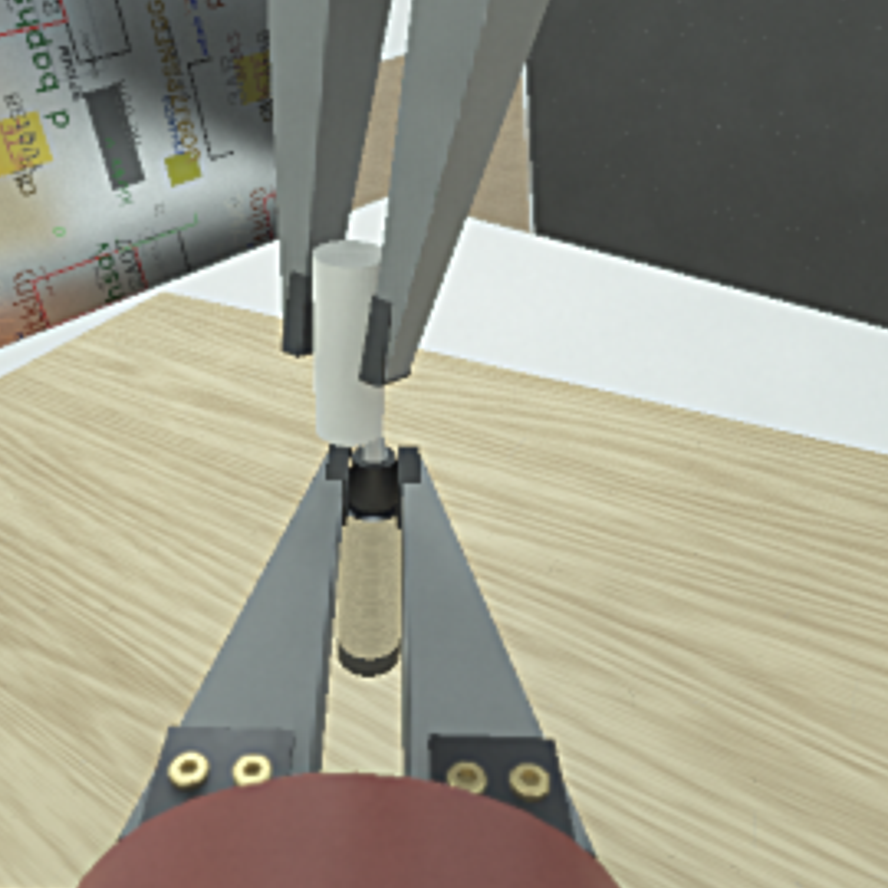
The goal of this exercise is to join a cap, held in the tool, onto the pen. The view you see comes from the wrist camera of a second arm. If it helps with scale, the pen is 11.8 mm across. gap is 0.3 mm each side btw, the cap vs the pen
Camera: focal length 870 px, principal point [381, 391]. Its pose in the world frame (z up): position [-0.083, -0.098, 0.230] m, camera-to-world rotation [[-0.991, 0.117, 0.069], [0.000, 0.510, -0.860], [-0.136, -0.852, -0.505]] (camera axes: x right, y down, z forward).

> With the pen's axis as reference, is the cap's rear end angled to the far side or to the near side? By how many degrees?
Far side, 1°

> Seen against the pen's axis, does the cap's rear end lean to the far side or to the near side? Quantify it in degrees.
Far side, 1°

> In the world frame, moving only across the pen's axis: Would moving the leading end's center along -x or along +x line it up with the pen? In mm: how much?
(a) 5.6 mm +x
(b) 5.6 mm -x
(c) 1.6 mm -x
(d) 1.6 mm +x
b

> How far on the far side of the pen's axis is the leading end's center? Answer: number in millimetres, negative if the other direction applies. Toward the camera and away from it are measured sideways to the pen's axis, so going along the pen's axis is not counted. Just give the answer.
-9.2

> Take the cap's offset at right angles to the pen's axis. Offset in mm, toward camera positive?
9.2 mm

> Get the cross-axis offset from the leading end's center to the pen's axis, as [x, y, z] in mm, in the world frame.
[-5.6, -9.3, -0.9]

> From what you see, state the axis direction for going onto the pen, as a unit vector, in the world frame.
[0.16, 0.00, -0.99]
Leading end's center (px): [349, 428]
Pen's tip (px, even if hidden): [374, 426]
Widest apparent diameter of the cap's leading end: 68 px
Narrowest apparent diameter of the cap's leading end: 36 px
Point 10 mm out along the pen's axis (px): [376, 389]
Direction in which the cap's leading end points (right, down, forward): [-0.02, 0.87, 0.50]
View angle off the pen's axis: 57°
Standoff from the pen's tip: 5.2 mm
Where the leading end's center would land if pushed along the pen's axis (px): [349, 448]
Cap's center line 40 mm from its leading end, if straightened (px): [351, 260]
